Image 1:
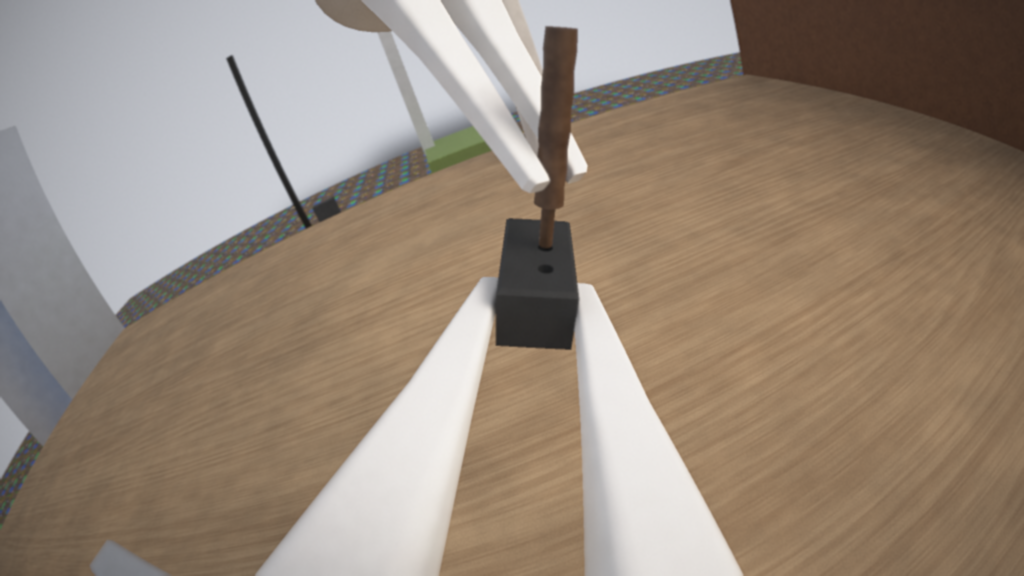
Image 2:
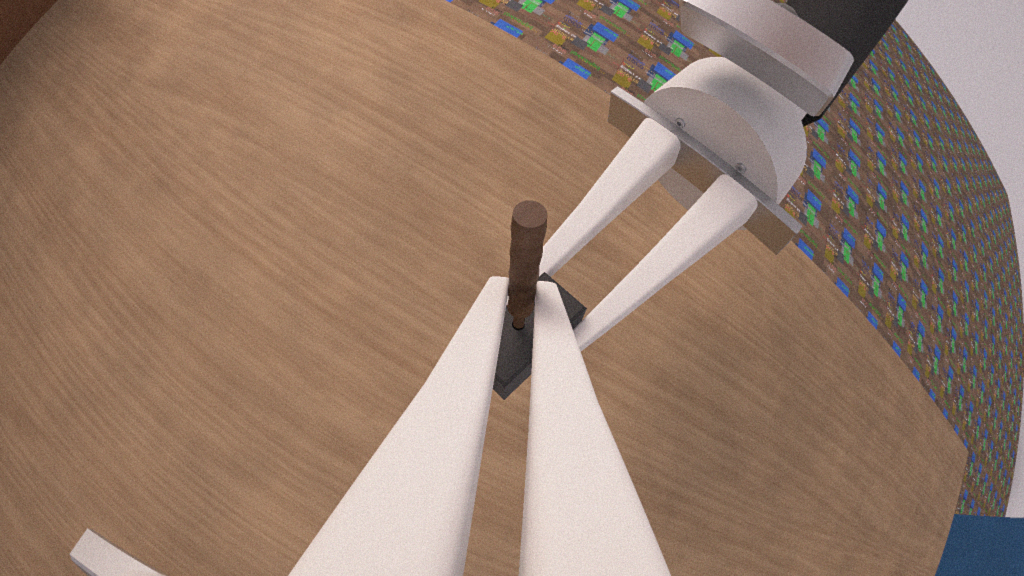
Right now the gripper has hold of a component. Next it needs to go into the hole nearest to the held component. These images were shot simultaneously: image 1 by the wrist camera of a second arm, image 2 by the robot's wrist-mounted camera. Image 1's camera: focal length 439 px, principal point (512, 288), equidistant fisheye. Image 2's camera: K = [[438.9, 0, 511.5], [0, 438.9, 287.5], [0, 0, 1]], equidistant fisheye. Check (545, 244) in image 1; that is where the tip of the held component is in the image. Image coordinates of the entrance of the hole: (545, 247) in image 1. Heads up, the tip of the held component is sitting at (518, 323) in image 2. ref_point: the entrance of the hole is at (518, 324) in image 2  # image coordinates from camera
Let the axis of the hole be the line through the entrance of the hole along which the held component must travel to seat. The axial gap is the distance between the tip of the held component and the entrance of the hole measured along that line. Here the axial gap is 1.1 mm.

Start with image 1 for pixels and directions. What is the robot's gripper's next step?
It's lined up and straight, so guide it straight in.
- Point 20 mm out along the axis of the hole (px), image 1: (550, 184)
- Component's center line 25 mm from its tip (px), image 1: (551, 164)
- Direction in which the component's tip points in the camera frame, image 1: [-0.03, 0.81, 0.59]
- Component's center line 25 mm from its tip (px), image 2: (522, 289)
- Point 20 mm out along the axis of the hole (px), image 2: (521, 299)
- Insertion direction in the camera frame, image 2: [-0.03, 0.47, 0.88]
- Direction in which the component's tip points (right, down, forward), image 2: [-0.03, 0.47, 0.88]
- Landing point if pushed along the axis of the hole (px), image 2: (518, 324)
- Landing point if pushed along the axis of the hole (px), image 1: (545, 247)
